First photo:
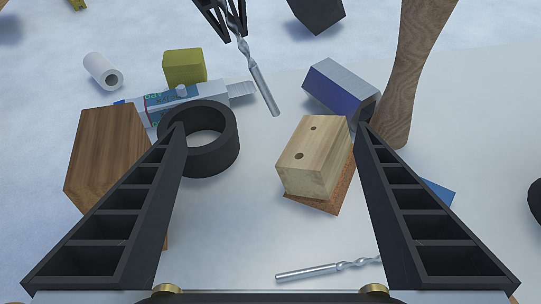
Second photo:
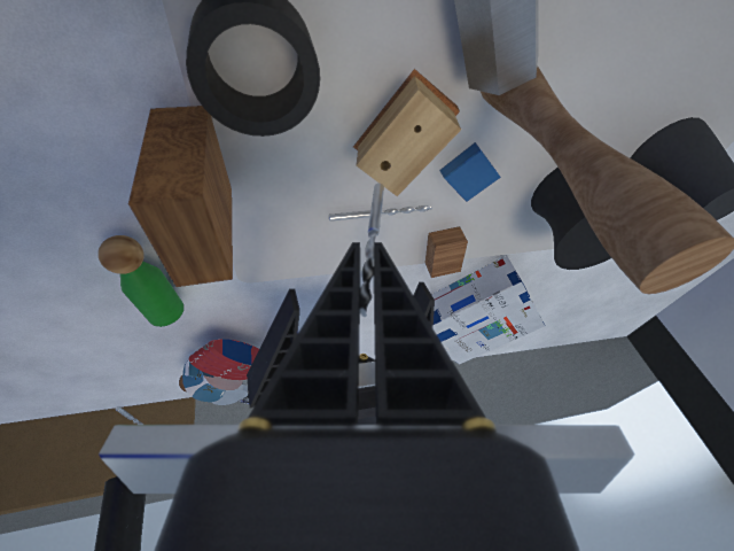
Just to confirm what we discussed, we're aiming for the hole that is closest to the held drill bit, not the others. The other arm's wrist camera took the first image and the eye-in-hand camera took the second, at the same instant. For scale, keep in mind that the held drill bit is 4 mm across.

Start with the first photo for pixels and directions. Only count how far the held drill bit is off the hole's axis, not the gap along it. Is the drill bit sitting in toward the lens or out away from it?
out

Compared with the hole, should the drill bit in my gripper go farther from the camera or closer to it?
It should go closer to the camera.

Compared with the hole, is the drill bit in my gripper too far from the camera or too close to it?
It's too far from the camera.

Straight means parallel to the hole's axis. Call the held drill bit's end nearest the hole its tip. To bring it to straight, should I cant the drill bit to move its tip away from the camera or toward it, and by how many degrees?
Tip toward the camera, 5.1°

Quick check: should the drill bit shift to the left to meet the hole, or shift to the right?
It should shift to the right.

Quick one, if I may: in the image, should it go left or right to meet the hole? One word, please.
right

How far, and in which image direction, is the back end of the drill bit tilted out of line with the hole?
3.5° to the left

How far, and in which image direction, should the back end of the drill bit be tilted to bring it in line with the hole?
3.5° to the right

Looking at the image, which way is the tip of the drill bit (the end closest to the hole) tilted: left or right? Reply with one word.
right
